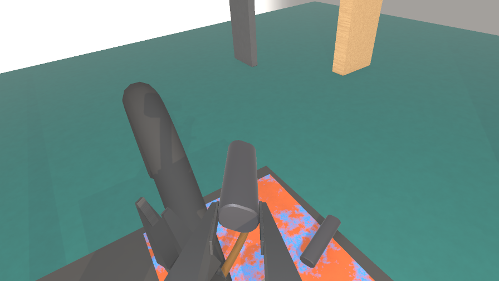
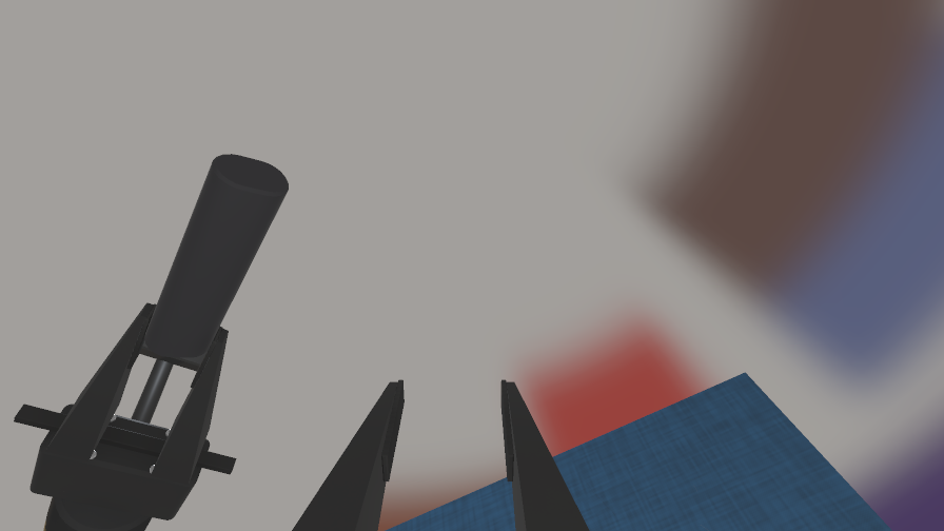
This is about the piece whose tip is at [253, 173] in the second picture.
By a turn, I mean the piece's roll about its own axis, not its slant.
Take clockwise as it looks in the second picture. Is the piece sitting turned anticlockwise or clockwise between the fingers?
Anticlockwise
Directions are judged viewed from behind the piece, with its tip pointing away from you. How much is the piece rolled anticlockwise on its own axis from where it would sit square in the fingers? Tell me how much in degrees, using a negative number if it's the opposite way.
-21
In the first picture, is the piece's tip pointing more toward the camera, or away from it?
Away
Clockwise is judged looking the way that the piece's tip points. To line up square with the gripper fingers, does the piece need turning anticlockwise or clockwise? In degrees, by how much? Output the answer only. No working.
Anticlockwise, 21°
